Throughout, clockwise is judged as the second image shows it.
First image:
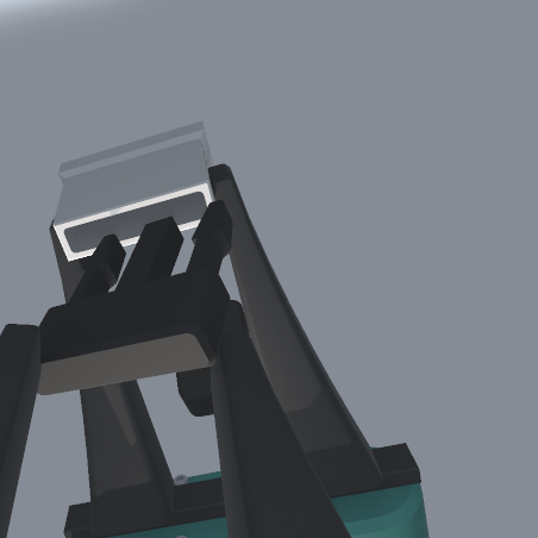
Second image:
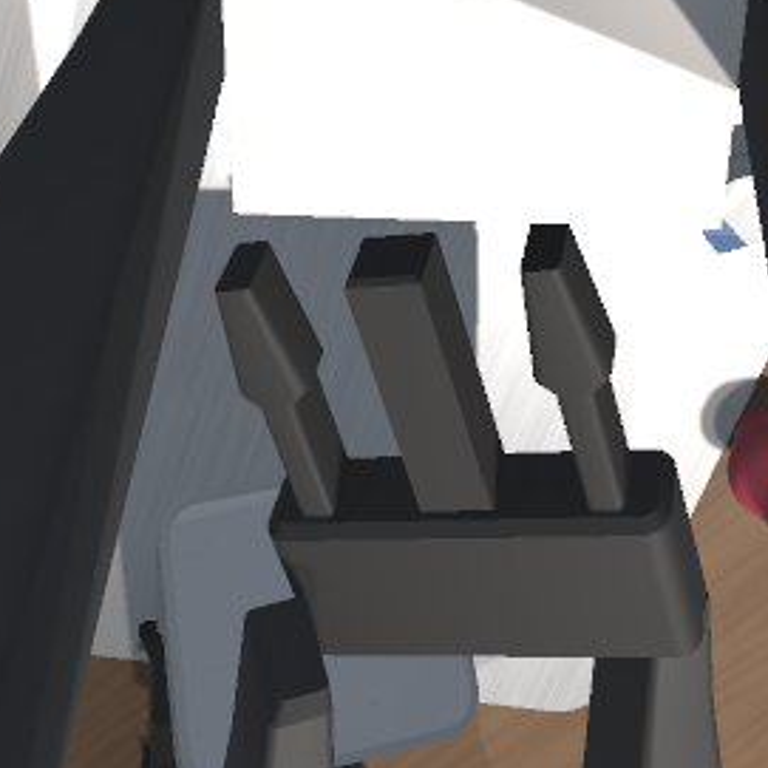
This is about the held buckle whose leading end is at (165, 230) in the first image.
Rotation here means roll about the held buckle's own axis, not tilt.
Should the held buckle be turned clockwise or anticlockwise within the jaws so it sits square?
Anticlockwise
